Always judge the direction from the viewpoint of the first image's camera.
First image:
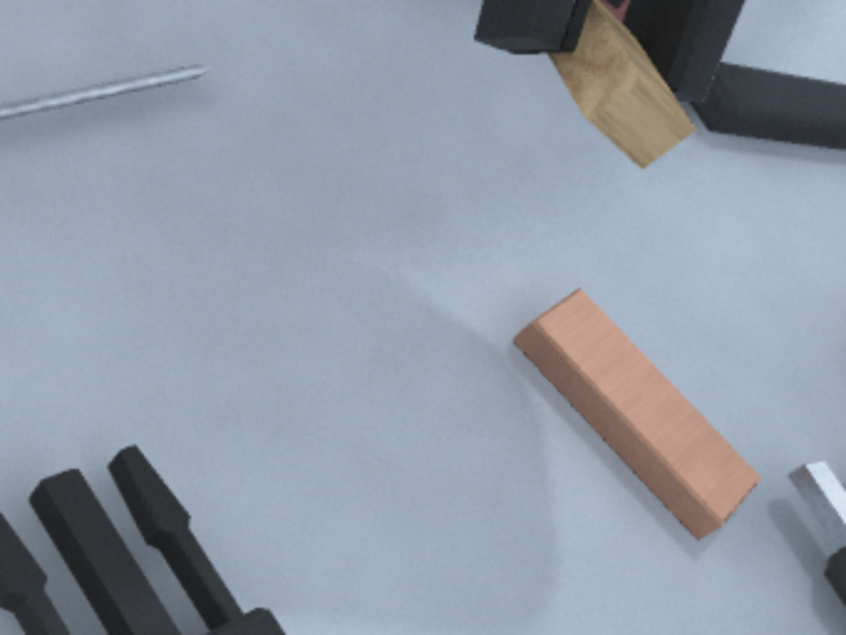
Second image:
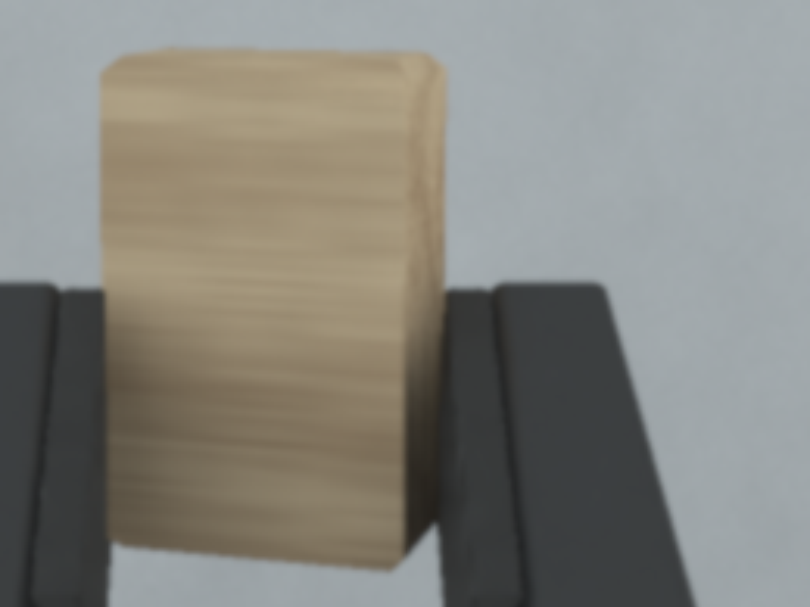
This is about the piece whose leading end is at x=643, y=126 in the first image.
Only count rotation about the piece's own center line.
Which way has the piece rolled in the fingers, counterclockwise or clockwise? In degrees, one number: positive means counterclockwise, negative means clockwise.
-18
